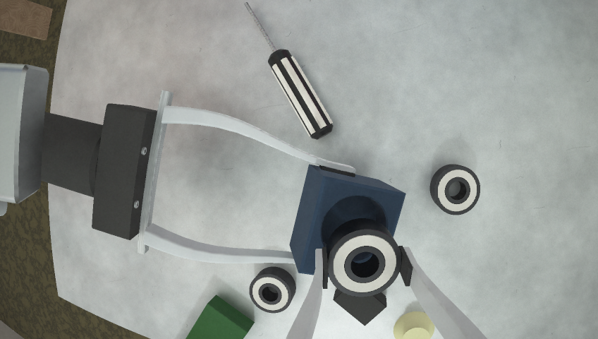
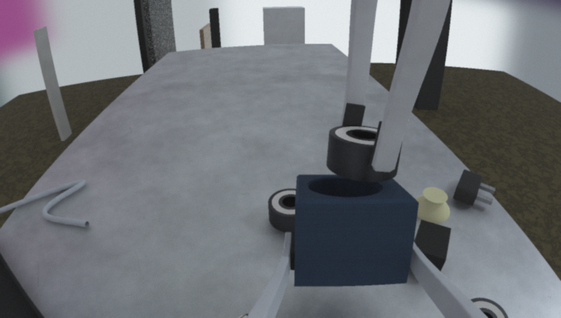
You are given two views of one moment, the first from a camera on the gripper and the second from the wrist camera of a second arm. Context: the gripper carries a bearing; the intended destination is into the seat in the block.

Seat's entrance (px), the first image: (355,229)
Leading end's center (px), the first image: (360,251)
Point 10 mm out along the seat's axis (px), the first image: (360,235)
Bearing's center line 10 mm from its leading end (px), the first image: (362,258)
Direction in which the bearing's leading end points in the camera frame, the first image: [0.04, -0.17, 0.99]
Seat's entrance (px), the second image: (344,185)
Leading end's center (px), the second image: (361,166)
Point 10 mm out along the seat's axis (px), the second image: (345,166)
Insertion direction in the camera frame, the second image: [0.01, 0.98, 0.19]
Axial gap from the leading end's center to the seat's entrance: 9 mm
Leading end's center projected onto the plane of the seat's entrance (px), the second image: (361,184)
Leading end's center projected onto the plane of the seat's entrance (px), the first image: (355,244)

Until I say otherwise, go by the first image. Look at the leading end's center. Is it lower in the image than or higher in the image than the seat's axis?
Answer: Lower

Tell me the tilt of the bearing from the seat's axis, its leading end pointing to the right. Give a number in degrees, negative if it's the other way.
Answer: +11

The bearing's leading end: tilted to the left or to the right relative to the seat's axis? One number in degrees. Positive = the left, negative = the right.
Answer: -11

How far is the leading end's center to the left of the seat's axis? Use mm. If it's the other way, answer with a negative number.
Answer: -1

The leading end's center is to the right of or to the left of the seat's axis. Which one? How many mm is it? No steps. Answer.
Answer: Right, 1 mm

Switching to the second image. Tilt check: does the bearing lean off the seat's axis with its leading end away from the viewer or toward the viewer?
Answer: Away

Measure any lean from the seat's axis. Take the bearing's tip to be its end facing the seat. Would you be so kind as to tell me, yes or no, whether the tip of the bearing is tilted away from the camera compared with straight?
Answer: Yes

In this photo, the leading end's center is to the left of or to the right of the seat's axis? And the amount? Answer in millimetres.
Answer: Right, 9 mm

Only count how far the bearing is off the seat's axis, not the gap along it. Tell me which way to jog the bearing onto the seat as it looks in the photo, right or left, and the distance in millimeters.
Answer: Left, 9 millimeters
